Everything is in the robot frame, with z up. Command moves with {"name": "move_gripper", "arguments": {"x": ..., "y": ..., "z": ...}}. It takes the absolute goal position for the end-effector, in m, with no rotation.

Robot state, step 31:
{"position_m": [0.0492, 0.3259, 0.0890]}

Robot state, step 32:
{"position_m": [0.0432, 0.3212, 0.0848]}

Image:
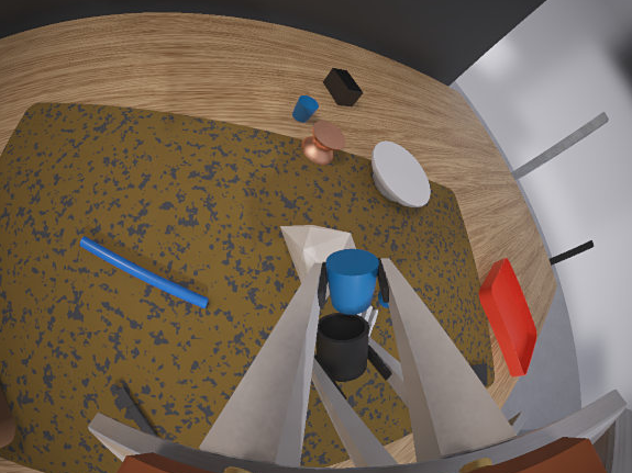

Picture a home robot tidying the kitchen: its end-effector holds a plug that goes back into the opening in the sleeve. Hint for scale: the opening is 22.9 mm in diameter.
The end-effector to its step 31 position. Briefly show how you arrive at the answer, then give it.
Now at [0.0432, 0.3212, 0.0848]
Move by [0.0060, 0.0047, 0.0042]
x: 0.0432 + 0.0060 = 0.0492
y: 0.3212 + 0.0047 = 0.3259
z: 0.0848 + 0.0042 = 0.0890
So: {"name": "move_gripper", "arguments": {"x": 0.0492, "y": 0.3259, "z": 0.0890}}
